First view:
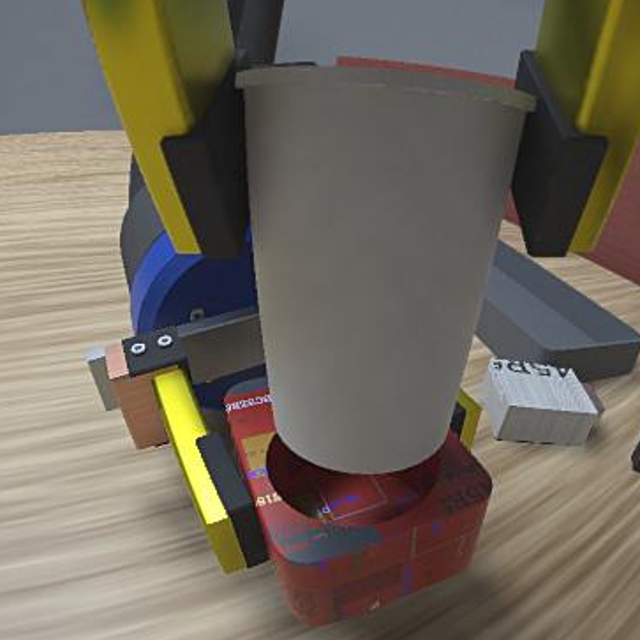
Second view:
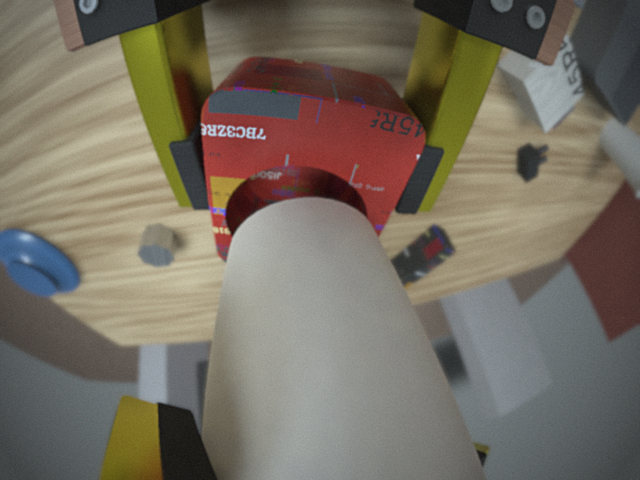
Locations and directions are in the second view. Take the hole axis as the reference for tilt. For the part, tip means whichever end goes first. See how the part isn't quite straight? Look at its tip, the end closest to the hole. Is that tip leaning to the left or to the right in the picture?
Left

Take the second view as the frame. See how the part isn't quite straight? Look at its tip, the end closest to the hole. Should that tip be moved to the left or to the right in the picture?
Right

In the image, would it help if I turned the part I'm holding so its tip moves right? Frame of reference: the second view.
Yes

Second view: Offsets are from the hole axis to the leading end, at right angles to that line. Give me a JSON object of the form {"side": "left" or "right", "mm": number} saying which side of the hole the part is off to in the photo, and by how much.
{"side": "right", "mm": 2.2}

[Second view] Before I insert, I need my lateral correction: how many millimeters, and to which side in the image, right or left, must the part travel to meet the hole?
2.2 mm, left

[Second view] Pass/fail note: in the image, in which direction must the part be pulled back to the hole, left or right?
Left

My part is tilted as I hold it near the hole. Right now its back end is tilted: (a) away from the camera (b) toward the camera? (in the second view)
b

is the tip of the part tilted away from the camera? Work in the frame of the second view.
yes

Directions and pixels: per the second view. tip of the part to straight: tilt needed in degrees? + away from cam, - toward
-4°
